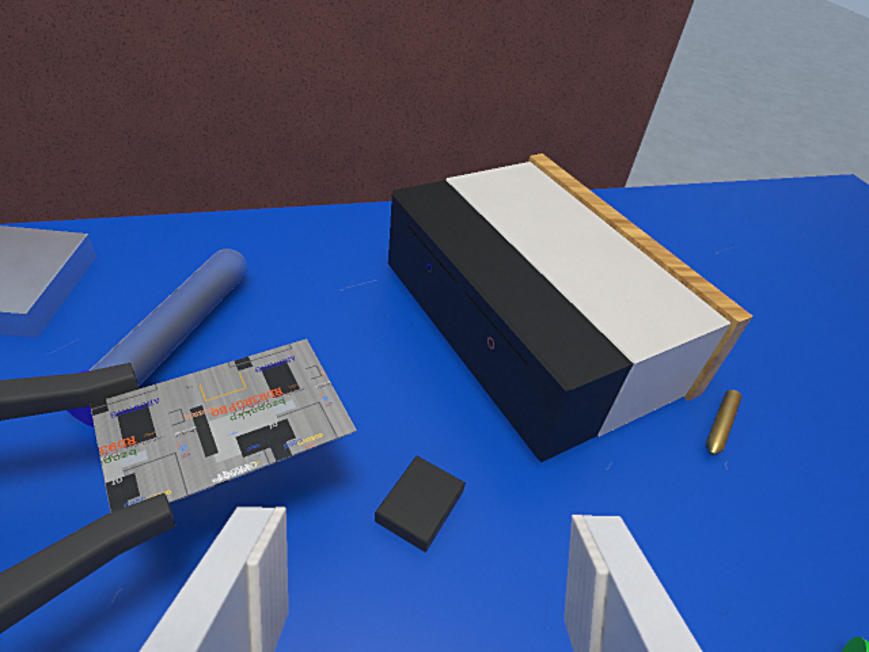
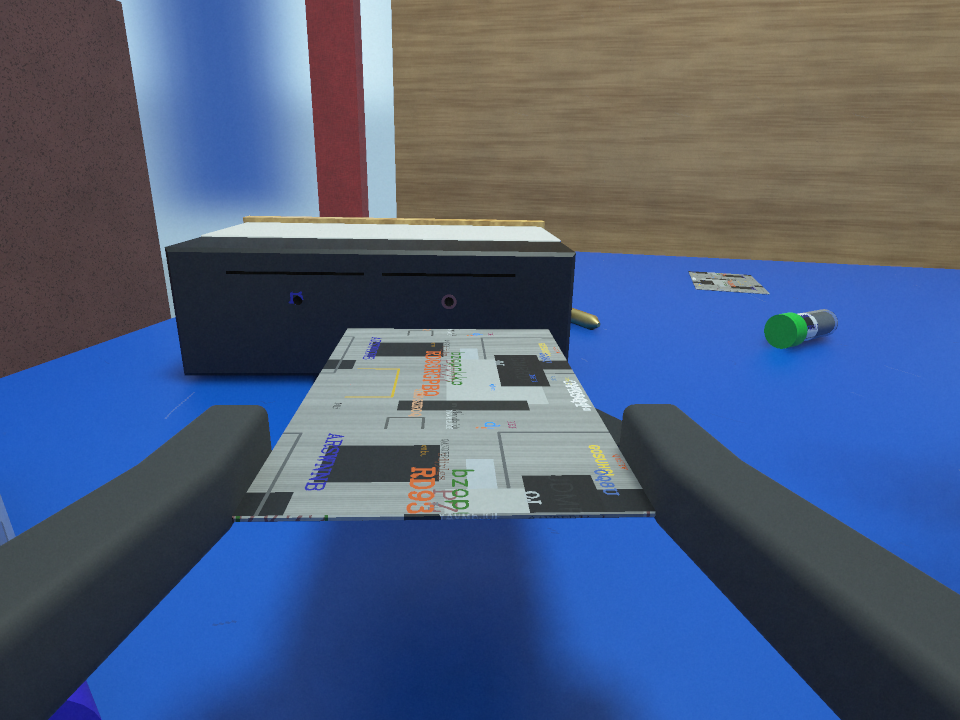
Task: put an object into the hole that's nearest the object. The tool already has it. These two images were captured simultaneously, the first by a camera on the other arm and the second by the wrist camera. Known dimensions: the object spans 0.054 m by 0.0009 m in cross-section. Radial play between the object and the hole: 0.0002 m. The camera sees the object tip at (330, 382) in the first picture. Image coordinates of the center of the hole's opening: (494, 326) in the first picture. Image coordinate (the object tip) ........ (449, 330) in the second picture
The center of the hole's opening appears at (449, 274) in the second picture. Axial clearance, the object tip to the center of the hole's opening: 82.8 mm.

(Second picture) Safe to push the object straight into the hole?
Yes. It's lined up and straight, so push it straight in.
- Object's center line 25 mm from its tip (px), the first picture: (270, 402)
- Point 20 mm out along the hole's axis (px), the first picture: (459, 338)
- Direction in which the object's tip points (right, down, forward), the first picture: [0.87, -0.28, 0.41]
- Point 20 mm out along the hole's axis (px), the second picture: (449, 284)
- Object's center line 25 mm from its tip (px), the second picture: (448, 360)
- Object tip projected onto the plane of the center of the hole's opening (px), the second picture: (449, 275)
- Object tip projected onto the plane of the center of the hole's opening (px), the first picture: (494, 326)
